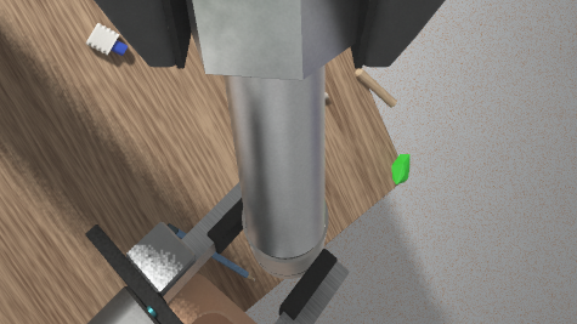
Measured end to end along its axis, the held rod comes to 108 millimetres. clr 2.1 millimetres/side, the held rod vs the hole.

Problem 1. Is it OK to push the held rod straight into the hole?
Not yet. Swing the held rod's rear end 23.5° toward the bottom of the picture, pivoting on its tip. Shift the held rod 0.7 cm toward the top of the picture. Then guide it straight in.
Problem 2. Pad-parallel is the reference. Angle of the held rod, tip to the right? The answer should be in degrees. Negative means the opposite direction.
3.9
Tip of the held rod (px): (285, 222)
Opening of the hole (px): (285, 215)
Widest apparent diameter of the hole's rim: 83 px
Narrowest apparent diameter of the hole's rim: 80 px
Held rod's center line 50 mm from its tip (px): (277, 110)
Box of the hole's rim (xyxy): [245, 176, 325, 259]
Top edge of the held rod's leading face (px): (285, 191)
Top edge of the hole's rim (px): (284, 176)
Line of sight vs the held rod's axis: 37.9°
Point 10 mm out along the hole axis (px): (284, 208)
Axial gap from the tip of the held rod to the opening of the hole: 1.6 cm
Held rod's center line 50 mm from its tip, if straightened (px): (280, 170)
